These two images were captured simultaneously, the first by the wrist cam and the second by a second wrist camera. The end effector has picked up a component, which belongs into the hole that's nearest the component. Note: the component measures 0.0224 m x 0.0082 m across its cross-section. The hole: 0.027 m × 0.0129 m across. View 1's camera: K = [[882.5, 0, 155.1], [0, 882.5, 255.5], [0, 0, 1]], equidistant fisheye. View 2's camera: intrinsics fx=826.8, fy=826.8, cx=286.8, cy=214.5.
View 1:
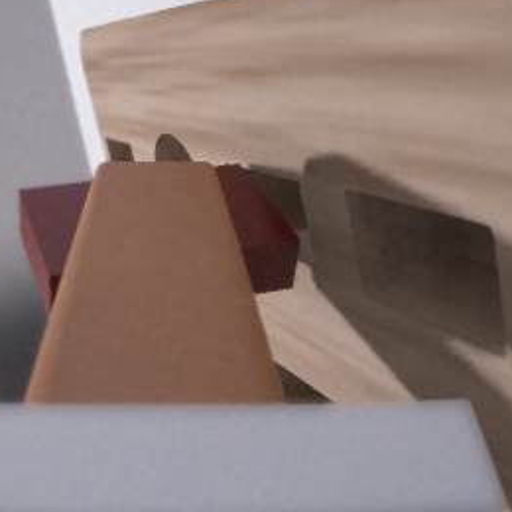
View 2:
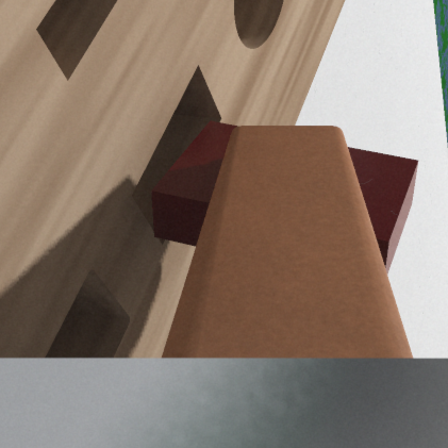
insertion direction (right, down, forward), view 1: [0.92, -0.30, 0.24]

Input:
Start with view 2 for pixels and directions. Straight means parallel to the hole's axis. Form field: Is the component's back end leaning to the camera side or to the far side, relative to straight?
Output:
The back end leans 8° to the far side.

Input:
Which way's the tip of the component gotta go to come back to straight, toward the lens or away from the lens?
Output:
Away
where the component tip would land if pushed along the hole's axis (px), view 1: (279, 217)
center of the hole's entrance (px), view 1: (266, 211)
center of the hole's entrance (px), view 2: (180, 153)
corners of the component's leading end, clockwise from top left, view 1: (239, 163), (300, 239), (293, 288), (234, 208)

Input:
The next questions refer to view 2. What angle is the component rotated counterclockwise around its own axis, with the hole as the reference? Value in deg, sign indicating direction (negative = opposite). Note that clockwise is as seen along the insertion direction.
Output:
-22
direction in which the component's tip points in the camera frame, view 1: [0.95, -0.14, 0.27]

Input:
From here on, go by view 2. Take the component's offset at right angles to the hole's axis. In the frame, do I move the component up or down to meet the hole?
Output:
up
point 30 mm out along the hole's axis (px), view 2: (360, 171)
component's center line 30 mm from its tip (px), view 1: (65, 250)
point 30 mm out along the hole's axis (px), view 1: (81, 270)
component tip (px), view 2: (183, 175)
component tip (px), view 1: (264, 222)

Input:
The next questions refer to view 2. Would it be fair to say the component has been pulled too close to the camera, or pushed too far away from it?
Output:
pulled

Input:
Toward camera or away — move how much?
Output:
3 mm away from the camera.
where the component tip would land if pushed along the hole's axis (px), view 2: (169, 174)
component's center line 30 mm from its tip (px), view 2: (371, 214)
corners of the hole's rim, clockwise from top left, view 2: (198, 64), (221, 118), (162, 245), (131, 195)
